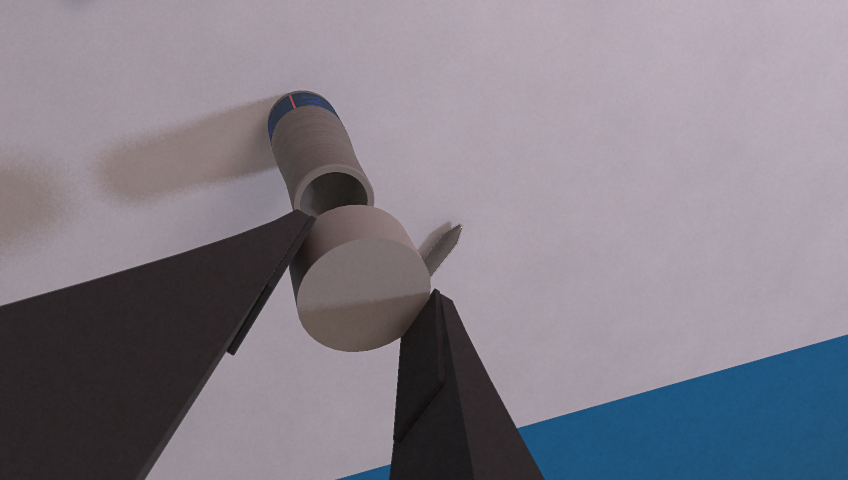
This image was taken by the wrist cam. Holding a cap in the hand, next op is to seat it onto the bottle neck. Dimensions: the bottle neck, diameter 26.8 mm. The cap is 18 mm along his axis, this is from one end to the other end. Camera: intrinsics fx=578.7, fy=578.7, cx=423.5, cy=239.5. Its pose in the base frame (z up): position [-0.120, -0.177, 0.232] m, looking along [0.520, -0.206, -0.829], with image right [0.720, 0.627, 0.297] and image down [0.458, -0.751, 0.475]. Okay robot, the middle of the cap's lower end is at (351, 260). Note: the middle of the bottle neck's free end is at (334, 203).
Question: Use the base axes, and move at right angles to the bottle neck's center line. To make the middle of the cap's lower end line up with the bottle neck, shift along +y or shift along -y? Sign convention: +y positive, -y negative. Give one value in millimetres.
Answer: -1.1

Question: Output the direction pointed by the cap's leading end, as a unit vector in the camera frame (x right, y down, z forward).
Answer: [-0.30, -0.47, 0.83]

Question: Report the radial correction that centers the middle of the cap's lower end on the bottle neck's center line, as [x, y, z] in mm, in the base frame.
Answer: [3.9, -1.1, 0.0]

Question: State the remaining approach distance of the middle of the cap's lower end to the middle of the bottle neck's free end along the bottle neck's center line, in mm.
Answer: 41.3 mm

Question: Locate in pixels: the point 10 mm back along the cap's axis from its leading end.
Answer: (359, 280)

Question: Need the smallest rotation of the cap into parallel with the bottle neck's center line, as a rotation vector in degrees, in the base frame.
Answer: [0, 0, 0]

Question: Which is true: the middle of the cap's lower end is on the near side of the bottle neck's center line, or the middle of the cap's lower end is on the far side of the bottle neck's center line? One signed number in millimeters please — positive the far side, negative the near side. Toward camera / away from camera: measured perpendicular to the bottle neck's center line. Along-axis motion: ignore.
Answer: -3.8

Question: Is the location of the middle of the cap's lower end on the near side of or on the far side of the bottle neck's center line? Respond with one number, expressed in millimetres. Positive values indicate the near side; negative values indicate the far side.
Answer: 3.8

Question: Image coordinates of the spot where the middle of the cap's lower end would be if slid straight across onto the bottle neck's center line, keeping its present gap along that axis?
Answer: (360, 269)

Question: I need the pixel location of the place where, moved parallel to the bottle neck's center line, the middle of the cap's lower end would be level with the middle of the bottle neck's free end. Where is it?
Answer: (326, 195)

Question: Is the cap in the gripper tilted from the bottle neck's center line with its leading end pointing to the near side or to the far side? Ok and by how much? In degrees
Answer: 0°

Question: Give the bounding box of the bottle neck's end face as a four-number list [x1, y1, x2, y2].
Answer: [294, 166, 373, 238]
